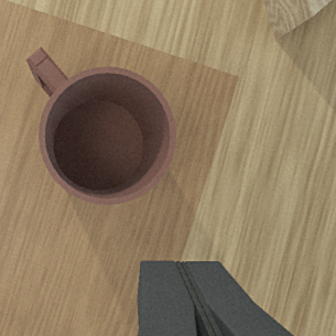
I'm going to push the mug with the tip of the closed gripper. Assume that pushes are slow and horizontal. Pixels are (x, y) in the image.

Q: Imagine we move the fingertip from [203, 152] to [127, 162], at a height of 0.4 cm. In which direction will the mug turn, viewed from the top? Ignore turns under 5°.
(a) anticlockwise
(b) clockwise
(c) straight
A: b
